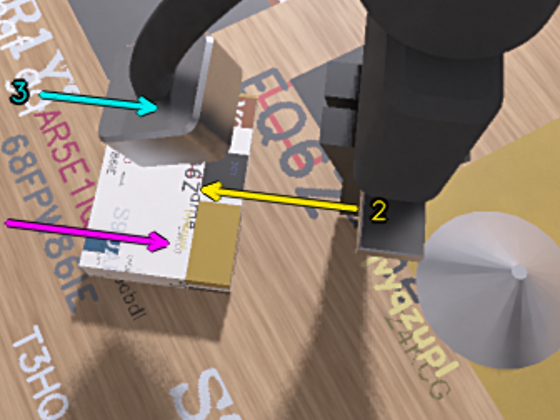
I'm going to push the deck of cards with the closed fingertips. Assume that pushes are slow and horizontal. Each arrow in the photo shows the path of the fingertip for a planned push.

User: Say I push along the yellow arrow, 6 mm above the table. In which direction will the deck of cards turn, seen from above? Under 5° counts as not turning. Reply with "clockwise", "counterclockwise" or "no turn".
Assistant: no turn
